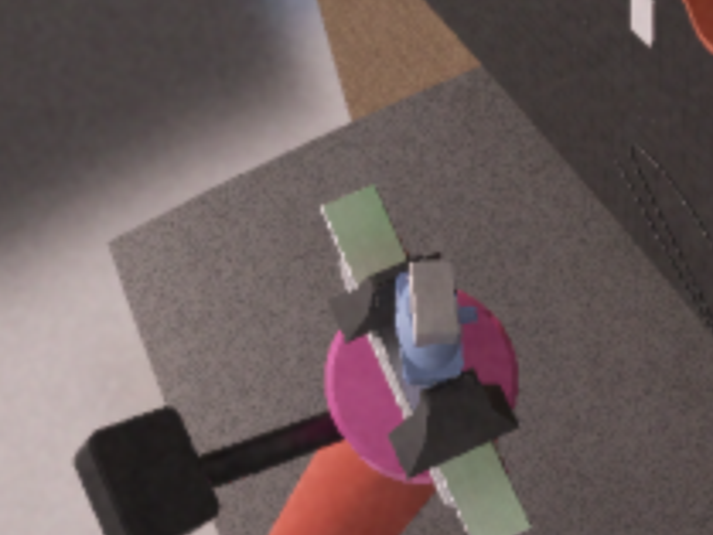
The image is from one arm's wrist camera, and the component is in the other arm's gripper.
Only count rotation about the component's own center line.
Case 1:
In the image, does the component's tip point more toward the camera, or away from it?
Toward
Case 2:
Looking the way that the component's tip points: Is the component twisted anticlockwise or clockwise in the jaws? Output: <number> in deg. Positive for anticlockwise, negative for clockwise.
19
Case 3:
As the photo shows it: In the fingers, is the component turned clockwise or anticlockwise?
Clockwise
